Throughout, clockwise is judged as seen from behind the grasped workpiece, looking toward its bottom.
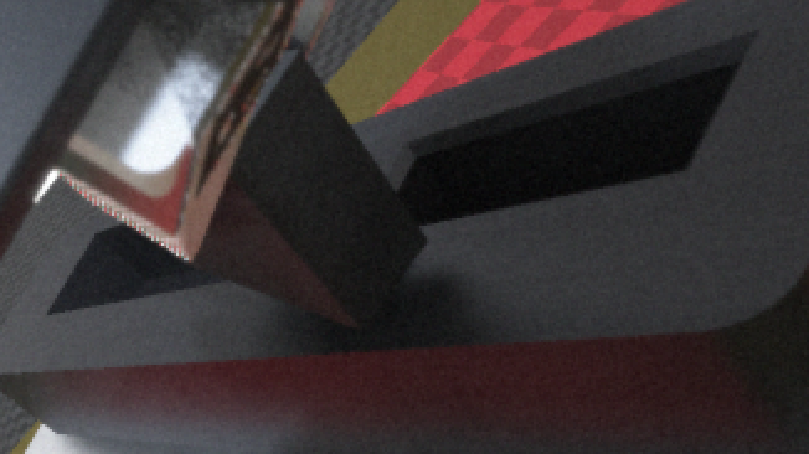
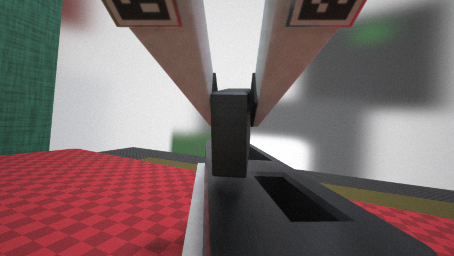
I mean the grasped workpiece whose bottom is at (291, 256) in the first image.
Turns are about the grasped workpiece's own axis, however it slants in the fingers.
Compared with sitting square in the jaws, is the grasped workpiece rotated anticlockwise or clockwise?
Clockwise

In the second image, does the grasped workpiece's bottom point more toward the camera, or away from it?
Away
